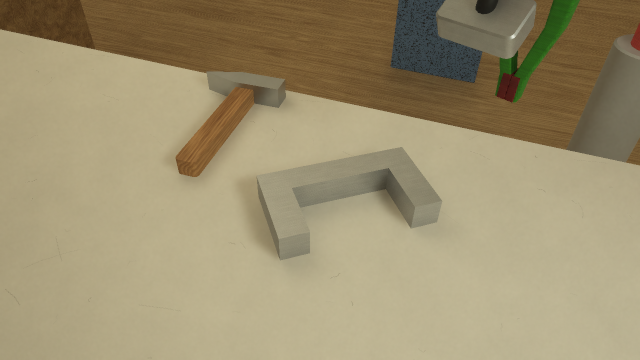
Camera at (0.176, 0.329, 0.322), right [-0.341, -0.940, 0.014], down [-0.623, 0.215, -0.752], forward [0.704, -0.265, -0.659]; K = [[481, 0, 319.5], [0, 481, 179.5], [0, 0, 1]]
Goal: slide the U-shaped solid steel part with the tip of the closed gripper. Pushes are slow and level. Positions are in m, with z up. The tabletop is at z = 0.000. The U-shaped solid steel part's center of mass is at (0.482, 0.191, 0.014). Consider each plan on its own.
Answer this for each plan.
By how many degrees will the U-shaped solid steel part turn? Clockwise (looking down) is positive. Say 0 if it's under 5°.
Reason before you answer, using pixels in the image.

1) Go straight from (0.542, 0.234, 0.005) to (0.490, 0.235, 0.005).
Center of mass: (342, 191)
Path: (281, 169) to (295, 203)
Looking along the push, its line passes 0.045 m right of the center of mass.
Pushing on the right turns it counterclockwise.
Answer: -20

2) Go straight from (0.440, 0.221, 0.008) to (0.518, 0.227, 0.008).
Center of mass: (342, 191)
Path: (328, 234) to (294, 181)
Looking along the push, its line passes 0.034 m left of the center of mass.
Pushing on the left turns it clockwise.
Answer: 24

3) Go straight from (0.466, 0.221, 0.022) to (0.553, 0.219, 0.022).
Center of mass: (342, 191)
Path: (317, 204) to (291, 147)
Looking along the push, its line passes 0.030 m left of the center of mass.
Pushing on the left turns it clockwise.
Answer: 41
